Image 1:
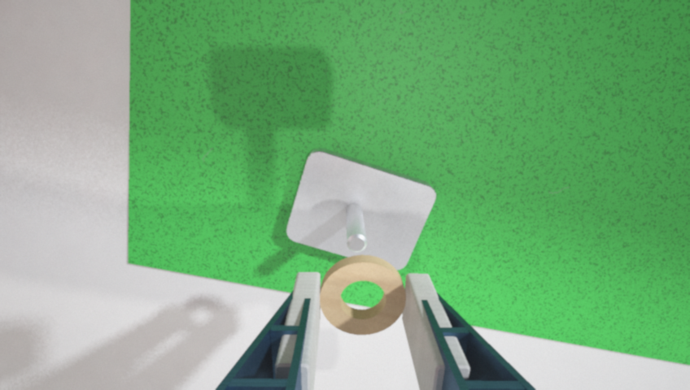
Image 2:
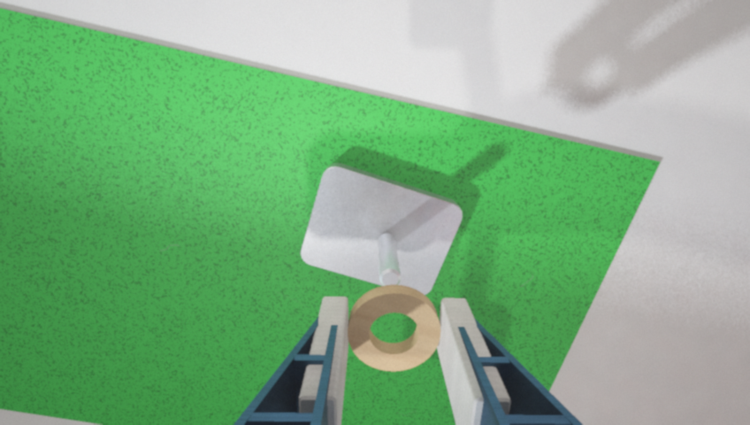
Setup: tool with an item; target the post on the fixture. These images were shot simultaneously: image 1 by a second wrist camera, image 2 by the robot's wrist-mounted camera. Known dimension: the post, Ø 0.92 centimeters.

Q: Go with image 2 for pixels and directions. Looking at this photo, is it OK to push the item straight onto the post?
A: Yes. It's lined up and straight, so slide it straight on.
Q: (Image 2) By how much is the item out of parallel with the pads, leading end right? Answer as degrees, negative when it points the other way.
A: 0.1
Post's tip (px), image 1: (356, 244)
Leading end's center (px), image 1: (362, 291)
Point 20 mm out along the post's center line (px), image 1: (359, 267)
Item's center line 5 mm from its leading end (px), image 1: (362, 299)
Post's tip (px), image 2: (390, 279)
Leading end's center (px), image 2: (393, 323)
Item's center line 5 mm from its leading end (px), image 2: (394, 333)
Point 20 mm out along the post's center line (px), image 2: (392, 306)
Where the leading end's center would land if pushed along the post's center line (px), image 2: (389, 275)
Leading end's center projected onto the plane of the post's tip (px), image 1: (358, 248)
